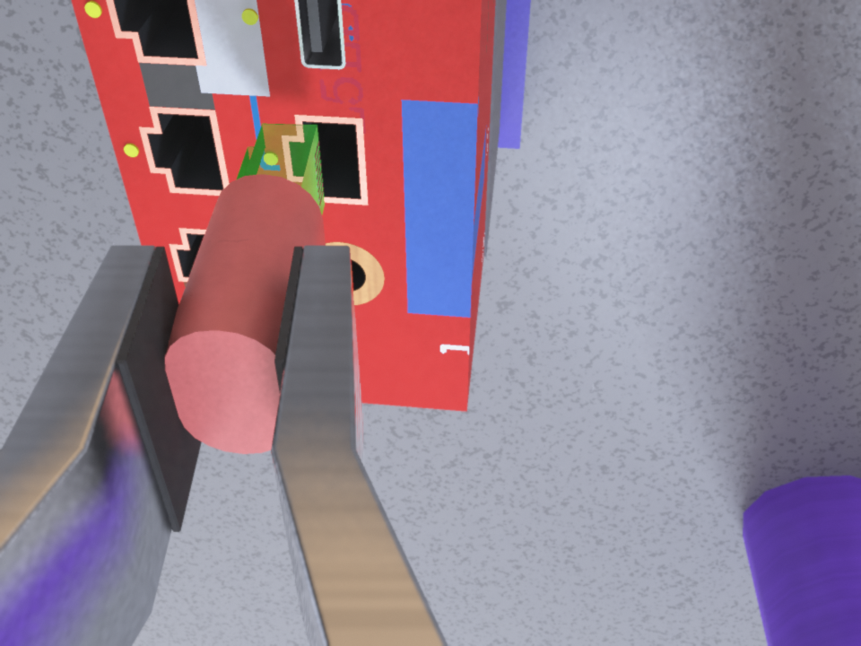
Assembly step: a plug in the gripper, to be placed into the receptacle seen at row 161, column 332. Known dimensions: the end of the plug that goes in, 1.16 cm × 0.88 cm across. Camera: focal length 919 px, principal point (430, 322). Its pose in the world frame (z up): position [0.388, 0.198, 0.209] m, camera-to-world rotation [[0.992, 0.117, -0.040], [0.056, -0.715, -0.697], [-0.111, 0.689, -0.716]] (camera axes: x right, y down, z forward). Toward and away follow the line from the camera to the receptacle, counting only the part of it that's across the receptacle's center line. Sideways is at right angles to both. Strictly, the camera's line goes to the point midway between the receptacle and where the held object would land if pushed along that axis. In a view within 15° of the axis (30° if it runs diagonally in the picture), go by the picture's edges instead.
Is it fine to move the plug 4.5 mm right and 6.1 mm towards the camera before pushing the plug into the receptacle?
No. That move goes the wrong way. Swing the plug's back end 3.3 degrees left, pivoting on its tip. Move the plug 4.5 mm right and 6.1 mm away from the camera. Then slide it straight in.
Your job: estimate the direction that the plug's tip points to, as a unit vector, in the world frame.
[-0.06, -0.01, -1.00]
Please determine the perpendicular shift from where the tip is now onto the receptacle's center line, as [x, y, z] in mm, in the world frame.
[2.4, -7.1, 0.0]
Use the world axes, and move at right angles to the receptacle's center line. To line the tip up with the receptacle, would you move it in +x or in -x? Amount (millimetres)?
2.4 mm +x
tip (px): (294, 163)
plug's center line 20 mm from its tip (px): (266, 268)
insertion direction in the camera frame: [0.11, -0.69, 0.72]
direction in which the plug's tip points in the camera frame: [0.05, -0.69, 0.72]
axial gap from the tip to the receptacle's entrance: 11.7 mm
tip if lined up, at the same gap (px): (315, 212)
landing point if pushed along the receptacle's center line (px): (313, 114)
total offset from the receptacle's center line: 7.5 mm
